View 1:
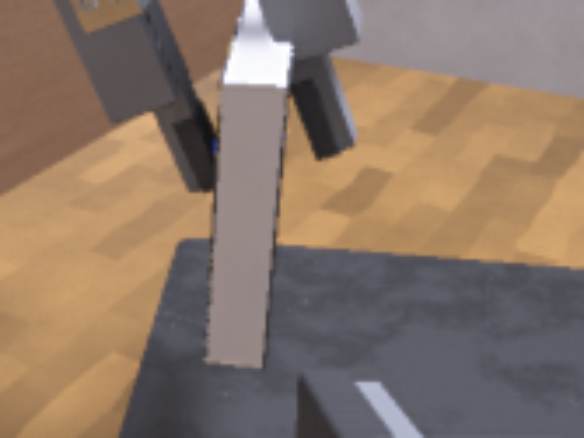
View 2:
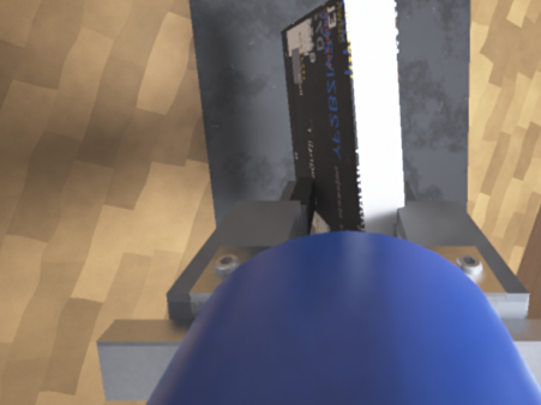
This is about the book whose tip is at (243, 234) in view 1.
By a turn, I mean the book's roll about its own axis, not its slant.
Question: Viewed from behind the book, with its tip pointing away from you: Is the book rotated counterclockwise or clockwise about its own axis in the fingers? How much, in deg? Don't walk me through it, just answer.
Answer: Counterclockwise, 24 degrees

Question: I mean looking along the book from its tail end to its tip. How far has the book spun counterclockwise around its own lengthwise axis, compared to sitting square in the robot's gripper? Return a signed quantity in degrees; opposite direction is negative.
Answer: +24

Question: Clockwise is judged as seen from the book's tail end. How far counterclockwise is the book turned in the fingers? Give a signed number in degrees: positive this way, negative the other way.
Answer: +24

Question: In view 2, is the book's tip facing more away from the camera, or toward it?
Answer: Away

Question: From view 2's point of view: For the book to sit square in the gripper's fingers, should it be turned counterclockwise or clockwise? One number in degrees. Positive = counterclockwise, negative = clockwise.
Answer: -24
